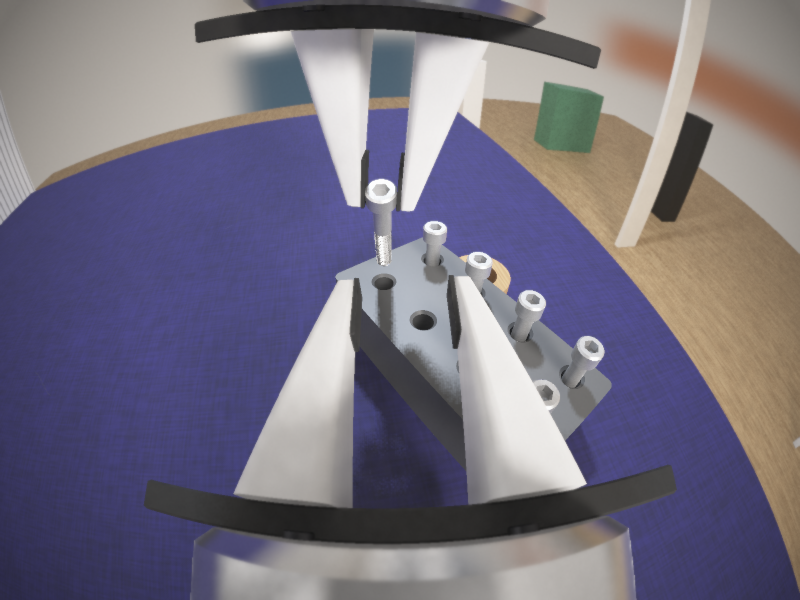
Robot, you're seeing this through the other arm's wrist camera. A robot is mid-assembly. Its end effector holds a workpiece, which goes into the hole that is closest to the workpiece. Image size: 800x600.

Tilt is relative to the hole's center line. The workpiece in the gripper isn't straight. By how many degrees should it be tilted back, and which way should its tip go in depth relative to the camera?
21°, tip toward the camera
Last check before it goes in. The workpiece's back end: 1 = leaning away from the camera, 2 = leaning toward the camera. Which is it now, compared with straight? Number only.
2
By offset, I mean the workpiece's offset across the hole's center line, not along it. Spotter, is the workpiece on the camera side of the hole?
No
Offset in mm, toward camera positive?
-4.5 mm
